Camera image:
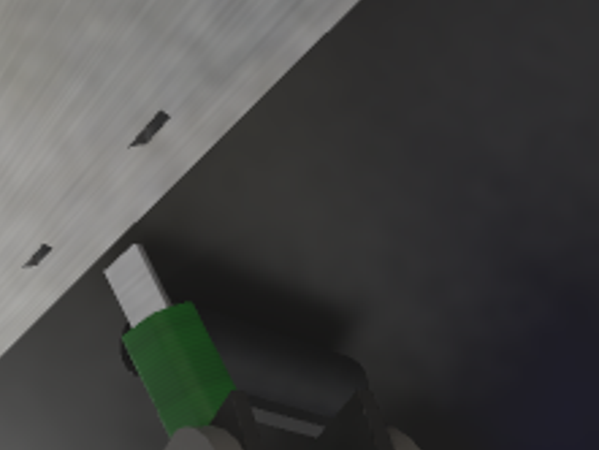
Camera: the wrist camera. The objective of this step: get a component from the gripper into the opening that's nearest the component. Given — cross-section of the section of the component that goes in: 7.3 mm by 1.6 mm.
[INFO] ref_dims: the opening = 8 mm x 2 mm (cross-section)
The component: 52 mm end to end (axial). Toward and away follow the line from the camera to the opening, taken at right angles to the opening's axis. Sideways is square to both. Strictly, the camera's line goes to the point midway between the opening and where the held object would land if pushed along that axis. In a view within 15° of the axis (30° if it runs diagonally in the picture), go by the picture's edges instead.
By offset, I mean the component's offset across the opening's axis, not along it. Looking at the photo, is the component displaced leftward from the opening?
Yes

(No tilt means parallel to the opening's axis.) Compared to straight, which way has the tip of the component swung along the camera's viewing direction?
Toward the camera

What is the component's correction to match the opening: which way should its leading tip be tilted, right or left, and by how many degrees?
Right, 17 degrees

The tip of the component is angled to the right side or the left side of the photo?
It is angled to the left side.

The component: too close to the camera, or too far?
Too far

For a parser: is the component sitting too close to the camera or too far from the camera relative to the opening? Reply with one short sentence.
It is too far from the camera.
